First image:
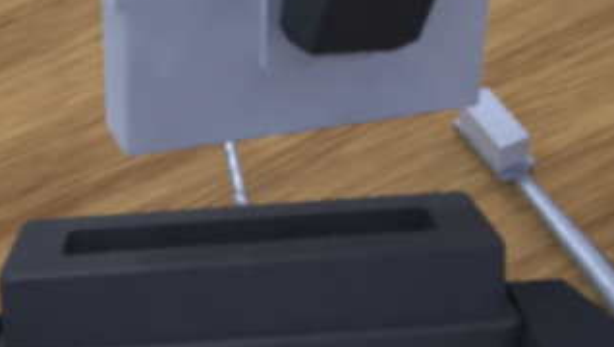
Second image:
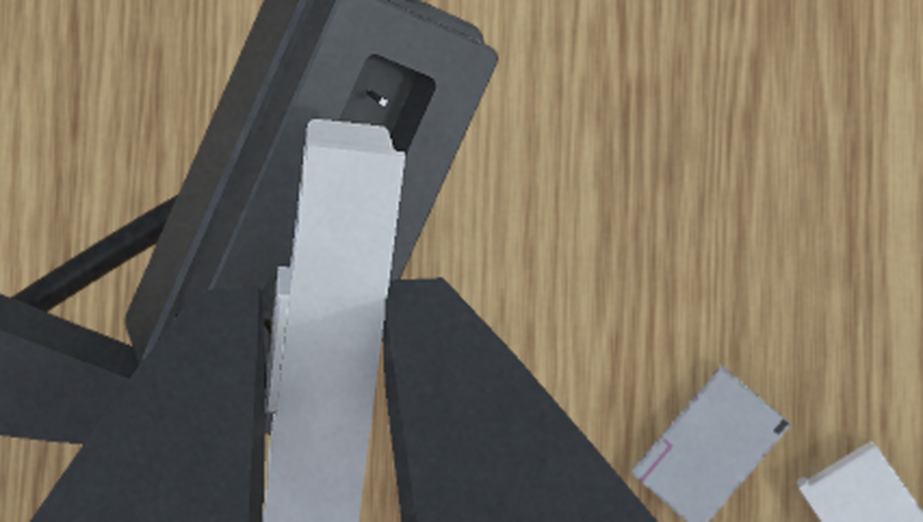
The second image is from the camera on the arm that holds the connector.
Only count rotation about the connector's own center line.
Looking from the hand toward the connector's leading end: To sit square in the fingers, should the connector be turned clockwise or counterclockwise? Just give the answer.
counterclockwise
